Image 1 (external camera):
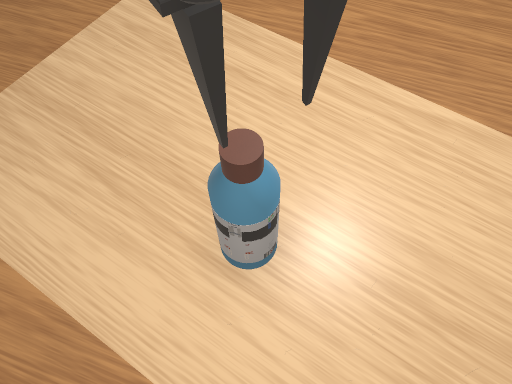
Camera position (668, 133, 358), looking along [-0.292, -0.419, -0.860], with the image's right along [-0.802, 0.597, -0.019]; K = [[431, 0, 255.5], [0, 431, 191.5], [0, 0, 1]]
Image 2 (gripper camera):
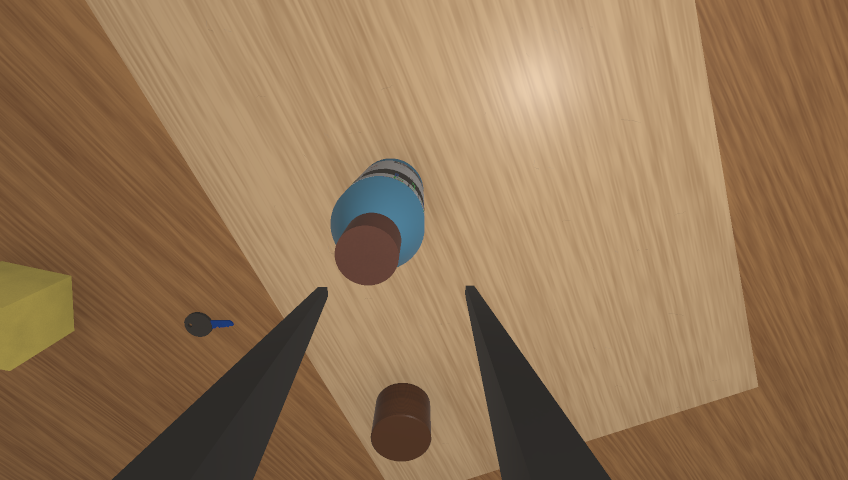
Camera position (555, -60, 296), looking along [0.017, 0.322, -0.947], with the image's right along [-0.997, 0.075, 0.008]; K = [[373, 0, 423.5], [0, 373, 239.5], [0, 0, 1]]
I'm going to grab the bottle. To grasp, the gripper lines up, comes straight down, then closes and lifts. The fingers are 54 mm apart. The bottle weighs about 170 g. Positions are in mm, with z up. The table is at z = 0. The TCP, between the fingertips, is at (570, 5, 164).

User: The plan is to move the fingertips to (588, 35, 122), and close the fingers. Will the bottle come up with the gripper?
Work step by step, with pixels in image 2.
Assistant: Open fingertips: (321, 309) and (424, 308)
Their height above the table: 122 mm
Way in: clear.
Between the pads: nothing. They close 22 mm to the side of it.
Answer: No.

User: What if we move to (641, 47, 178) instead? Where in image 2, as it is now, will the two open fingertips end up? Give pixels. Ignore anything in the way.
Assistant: (157, 415) and (294, 413)

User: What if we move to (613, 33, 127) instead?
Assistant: (270, 314) and (376, 313)
